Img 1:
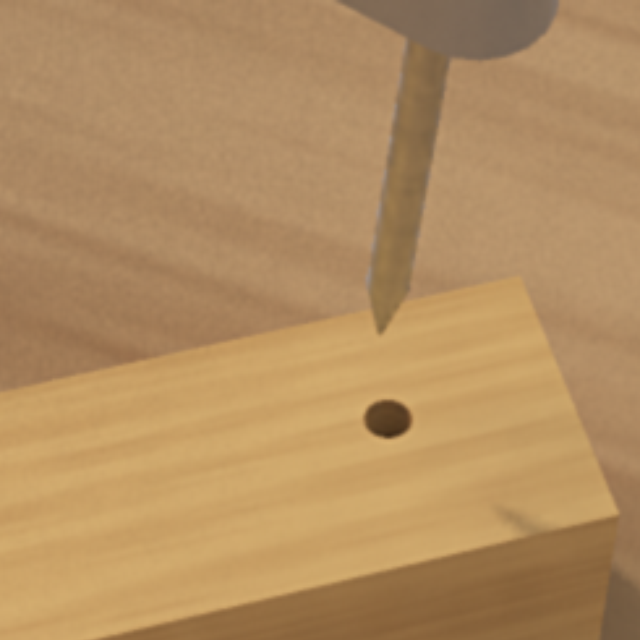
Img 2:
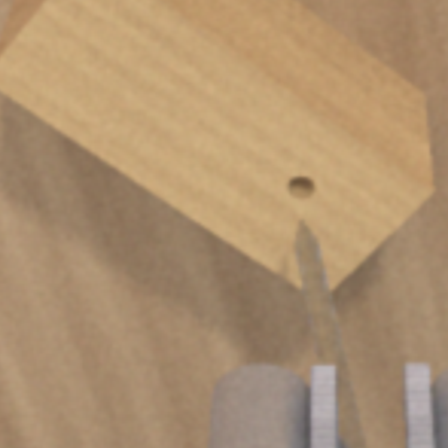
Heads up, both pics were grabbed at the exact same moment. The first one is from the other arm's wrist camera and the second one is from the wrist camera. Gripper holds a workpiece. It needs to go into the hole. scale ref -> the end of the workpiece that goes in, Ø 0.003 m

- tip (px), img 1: (380, 333)
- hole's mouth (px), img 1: (388, 419)
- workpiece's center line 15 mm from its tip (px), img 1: (408, 165)
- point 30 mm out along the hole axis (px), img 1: (399, 119)
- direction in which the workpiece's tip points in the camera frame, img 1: [-0.11, 0.54, 0.83]
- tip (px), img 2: (301, 220)
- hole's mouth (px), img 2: (301, 187)
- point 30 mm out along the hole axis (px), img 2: (297, 340)
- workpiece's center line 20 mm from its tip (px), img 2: (324, 328)
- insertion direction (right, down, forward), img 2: [-0.03, -0.46, 0.89]
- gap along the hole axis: 8.6 mm
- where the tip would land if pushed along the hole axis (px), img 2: (302, 180)
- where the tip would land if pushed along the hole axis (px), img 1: (377, 411)

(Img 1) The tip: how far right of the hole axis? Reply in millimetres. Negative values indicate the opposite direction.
-0.8

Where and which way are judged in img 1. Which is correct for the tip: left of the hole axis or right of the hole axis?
left

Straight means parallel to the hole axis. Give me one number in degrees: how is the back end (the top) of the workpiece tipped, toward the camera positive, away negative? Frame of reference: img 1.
-6°

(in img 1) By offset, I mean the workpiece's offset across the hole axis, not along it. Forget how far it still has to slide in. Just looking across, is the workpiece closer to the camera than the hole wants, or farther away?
farther away

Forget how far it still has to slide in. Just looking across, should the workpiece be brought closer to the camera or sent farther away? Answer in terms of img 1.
closer

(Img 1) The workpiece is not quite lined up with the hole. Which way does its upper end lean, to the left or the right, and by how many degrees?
To the right, 6°

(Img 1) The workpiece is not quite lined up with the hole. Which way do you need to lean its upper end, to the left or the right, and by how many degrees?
To the left, 6°

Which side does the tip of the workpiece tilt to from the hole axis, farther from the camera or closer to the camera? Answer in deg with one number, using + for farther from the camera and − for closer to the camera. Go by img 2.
-1
